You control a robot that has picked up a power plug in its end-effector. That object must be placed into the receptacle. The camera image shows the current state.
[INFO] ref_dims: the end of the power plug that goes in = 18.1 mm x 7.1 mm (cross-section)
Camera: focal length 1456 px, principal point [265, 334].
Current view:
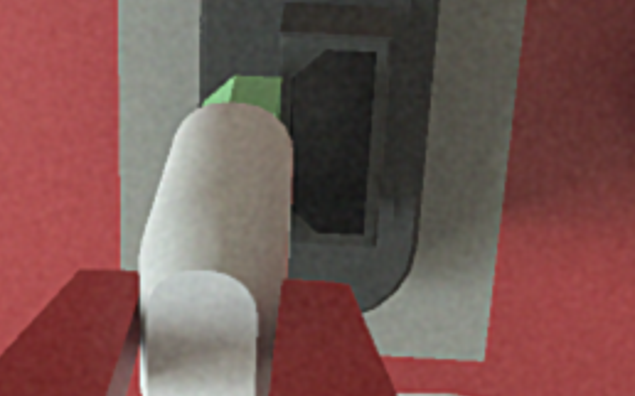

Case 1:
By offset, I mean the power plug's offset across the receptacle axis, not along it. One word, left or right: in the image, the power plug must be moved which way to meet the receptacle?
right
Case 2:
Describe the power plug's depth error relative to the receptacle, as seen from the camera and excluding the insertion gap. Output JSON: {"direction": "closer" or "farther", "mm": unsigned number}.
{"direction": "farther", "mm": 1.9}
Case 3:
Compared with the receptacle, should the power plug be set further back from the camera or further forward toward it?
Further forward
